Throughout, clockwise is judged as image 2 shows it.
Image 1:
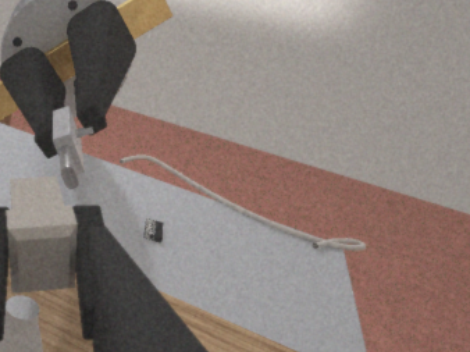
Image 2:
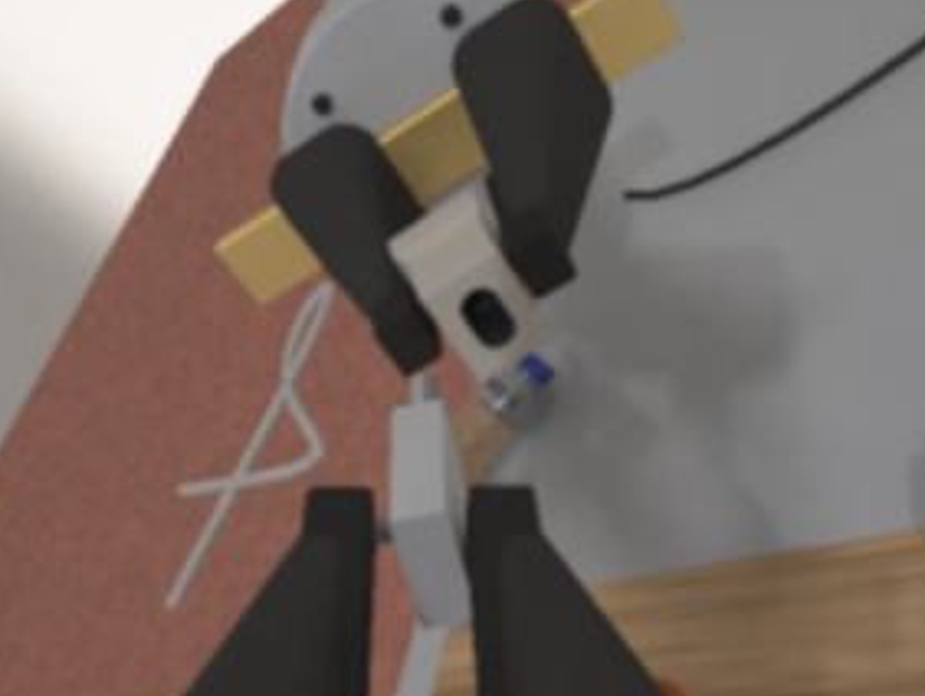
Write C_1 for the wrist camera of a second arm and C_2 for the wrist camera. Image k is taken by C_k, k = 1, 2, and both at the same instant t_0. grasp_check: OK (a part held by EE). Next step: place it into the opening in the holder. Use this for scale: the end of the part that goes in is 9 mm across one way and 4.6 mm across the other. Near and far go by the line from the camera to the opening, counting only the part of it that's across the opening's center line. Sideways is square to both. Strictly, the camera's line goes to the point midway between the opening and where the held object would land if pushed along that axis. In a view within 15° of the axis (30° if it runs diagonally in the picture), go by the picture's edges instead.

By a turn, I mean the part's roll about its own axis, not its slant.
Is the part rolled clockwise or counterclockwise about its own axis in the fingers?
Counterclockwise

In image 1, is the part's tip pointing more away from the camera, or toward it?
Toward

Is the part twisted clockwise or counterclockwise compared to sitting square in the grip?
Counterclockwise
